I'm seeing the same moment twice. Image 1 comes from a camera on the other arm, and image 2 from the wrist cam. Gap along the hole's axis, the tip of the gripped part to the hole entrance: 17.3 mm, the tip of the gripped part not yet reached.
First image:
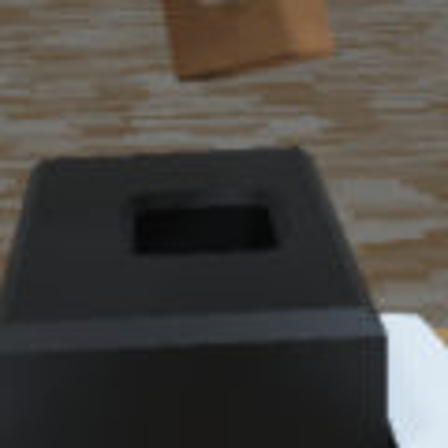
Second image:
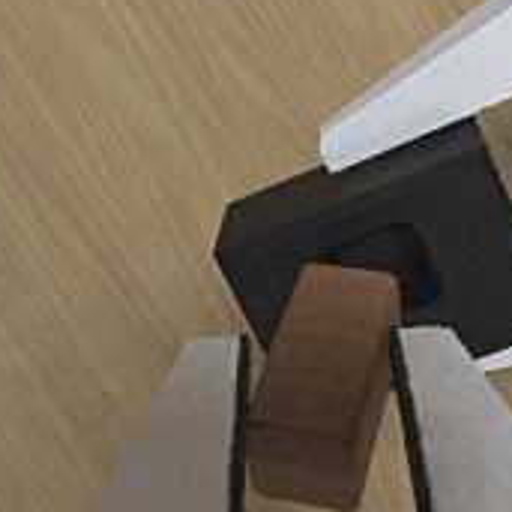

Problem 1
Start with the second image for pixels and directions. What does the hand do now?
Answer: Swing the gripped part's tail end 14 deg to the right and 15 deg nearer to the camera, pivoting on its tip. Roll it 21 deg anticlockwise, as seen from its tail end. Move the gripped part 5.3 mm to the right and 5.6 mm further from the camera. Then slide it straight in.
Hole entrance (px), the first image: [203, 219]
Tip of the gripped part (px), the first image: [258, 69]
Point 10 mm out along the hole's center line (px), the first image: [200, 138]
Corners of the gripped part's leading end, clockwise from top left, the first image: [176, 83], [301, 55], [334, 55], [220, 80]
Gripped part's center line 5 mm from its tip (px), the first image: [249, 27]
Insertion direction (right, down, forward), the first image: [0.05, 0.98, 0.20]
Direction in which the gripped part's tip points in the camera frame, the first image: [0.20, 0.97, -0.12]
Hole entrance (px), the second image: [383, 281]
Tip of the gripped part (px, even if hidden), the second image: [353, 302]
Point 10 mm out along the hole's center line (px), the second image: [384, 310]
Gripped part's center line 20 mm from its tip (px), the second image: [321, 400]
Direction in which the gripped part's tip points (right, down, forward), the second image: [0.28, -0.51, 0.82]
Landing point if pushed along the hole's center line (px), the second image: [353, 253]
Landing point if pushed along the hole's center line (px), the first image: [262, 208]

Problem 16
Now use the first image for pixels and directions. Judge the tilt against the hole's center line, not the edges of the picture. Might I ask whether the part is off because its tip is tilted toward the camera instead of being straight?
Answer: Yes

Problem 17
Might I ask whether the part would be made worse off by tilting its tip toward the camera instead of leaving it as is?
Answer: Yes

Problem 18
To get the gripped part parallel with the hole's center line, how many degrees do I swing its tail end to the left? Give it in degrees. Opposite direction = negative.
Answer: -10
